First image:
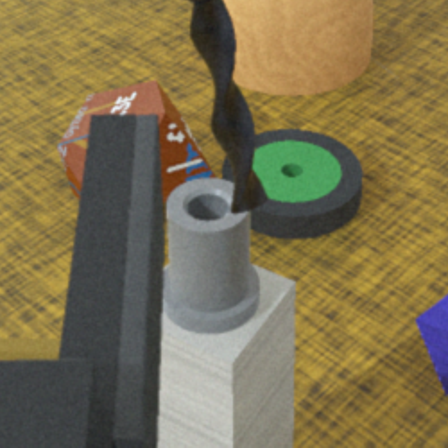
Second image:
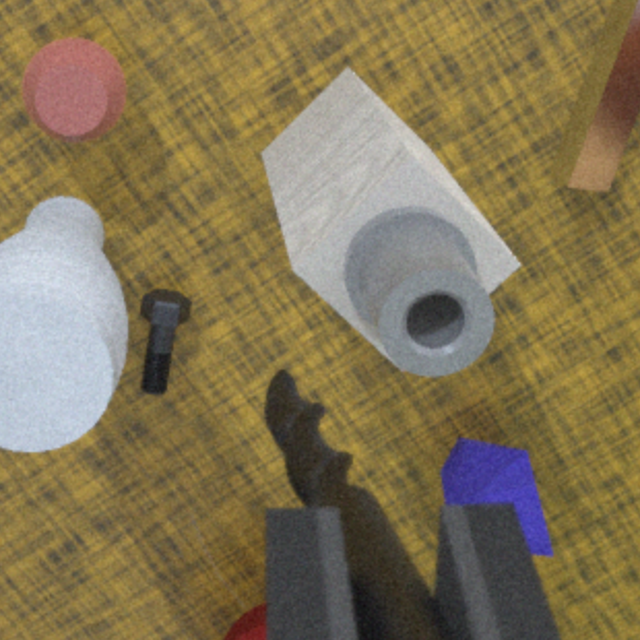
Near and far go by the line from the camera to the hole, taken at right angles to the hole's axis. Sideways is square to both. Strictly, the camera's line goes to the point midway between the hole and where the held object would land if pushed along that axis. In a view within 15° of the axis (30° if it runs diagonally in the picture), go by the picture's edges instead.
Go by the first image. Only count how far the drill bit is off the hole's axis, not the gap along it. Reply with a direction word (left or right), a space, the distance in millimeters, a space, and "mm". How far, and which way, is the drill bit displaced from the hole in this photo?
right 7 mm

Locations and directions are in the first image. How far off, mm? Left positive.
-7 mm

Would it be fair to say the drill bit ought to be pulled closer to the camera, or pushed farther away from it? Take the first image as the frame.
pushed

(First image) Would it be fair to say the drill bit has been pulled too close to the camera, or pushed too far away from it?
pulled

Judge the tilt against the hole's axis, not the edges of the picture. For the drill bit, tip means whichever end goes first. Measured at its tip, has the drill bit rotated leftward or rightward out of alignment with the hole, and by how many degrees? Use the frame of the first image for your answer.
Rightward, 9°

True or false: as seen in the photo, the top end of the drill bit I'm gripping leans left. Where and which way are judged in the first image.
True
